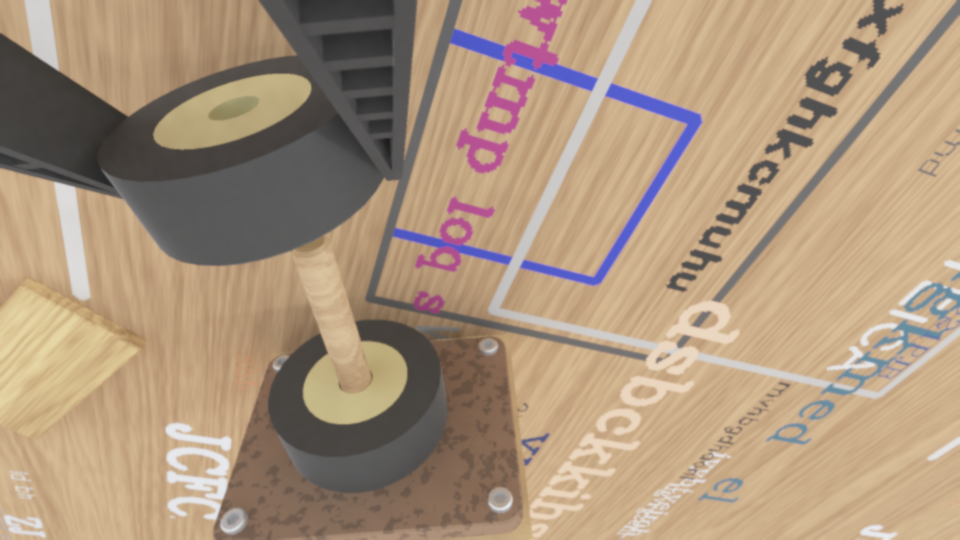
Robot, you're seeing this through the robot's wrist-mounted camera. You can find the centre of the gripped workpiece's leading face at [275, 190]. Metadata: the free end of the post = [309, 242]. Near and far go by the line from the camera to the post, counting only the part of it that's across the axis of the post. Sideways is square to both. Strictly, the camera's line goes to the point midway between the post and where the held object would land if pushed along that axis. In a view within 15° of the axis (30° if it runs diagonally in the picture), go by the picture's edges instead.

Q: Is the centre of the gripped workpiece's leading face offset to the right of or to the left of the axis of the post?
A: left

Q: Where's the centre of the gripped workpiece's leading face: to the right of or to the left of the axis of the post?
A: left

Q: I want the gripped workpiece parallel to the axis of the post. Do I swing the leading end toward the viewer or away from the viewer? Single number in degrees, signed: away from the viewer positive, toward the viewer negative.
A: 0

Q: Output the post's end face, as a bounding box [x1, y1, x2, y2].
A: [293, 233, 324, 252]

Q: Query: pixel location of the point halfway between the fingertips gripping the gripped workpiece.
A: [267, 155]

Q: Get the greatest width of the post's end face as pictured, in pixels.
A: 32

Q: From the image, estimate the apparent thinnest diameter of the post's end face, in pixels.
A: 17

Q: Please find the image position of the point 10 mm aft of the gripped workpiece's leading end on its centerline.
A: [252, 144]

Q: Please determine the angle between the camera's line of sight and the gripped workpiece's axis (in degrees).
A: 63

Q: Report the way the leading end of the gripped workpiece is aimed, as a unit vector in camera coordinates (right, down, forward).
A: [0.16, 0.73, 0.66]

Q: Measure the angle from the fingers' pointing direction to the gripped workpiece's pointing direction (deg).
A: 41

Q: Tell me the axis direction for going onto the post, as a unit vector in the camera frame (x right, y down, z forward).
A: [0.07, 0.77, 0.63]

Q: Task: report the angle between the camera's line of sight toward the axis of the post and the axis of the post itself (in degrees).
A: 57

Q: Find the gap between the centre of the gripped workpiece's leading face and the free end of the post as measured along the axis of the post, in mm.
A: 13.3

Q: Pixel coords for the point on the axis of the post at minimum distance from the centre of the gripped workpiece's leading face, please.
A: [290, 187]

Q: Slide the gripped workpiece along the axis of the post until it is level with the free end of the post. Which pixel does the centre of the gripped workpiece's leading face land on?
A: [295, 245]
